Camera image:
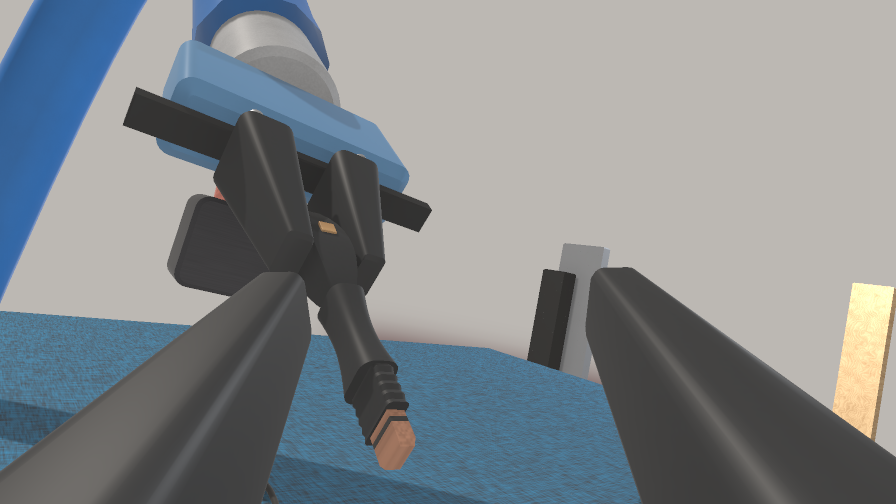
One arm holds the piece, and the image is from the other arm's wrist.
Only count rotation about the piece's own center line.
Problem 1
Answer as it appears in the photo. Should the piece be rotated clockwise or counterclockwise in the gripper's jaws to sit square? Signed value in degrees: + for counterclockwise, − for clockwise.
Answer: -5
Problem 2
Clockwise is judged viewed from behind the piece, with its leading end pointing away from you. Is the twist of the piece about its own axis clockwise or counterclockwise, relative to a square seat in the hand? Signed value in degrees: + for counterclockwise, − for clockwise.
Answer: -5
